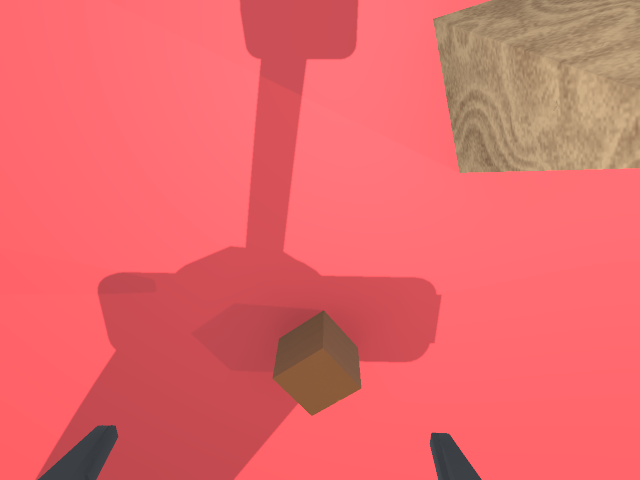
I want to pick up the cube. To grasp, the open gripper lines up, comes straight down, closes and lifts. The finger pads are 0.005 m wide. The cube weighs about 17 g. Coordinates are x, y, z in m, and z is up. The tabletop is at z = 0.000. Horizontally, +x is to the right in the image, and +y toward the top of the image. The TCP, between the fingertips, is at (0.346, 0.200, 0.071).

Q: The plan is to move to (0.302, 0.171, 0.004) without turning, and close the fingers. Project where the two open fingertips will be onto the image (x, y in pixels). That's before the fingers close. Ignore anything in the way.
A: (98, 358) and (301, 362)

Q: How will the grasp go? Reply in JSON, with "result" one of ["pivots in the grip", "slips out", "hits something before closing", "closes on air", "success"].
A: {"result": "hits something before closing"}
